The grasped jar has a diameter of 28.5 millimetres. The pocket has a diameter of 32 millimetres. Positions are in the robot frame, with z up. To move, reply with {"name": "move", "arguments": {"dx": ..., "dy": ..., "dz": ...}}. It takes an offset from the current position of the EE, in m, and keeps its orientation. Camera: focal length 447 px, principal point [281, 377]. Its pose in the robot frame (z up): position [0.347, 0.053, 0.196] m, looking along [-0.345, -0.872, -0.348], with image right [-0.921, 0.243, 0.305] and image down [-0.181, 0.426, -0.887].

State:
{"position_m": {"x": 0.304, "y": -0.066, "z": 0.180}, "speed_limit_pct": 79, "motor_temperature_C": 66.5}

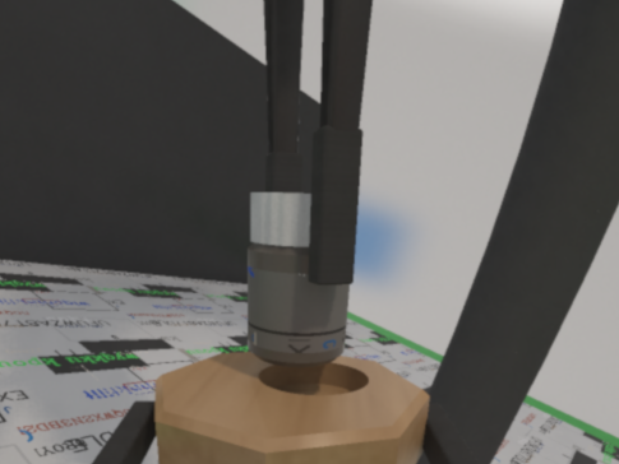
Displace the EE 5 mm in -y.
{"name": "move", "arguments": {"dx": 0.000, "dy": -0.005, "dz": 0.000}}
